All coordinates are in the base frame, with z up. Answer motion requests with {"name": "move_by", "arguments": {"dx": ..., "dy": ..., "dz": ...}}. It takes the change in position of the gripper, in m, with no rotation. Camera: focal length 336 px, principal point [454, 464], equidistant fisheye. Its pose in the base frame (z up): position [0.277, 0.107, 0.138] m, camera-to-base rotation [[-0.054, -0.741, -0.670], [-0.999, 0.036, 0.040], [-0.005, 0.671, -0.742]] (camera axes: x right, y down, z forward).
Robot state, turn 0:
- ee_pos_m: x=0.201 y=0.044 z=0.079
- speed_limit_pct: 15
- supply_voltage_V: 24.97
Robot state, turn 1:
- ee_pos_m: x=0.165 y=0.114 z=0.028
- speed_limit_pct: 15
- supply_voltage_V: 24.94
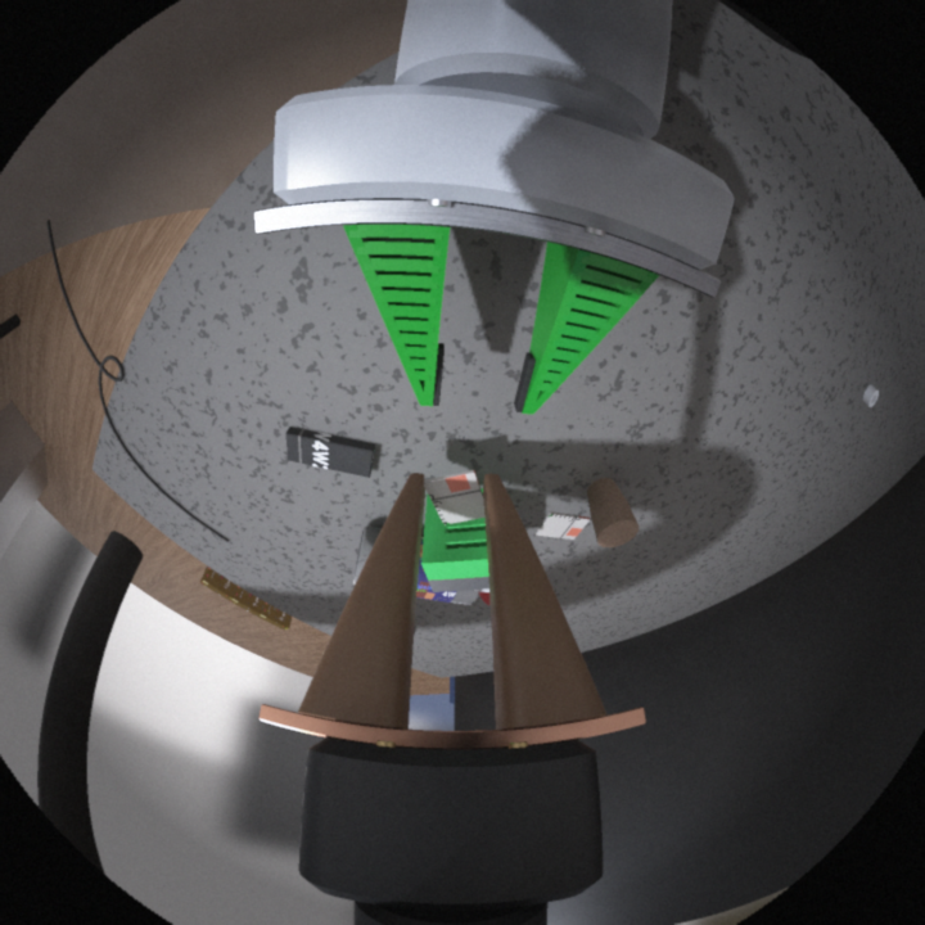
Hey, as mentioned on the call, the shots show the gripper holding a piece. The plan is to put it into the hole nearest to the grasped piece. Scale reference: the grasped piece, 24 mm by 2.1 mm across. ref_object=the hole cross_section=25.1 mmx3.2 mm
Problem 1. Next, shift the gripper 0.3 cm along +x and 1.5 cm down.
{"name": "move_by", "arguments": {"dx": 0.003, "dy": 0.000, "dz": -0.015}}

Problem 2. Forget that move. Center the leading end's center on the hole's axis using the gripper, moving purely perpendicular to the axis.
{"name": "move_by", "arguments": {"dx": 0.000, "dy": 0.000, "dz": -0.002}}
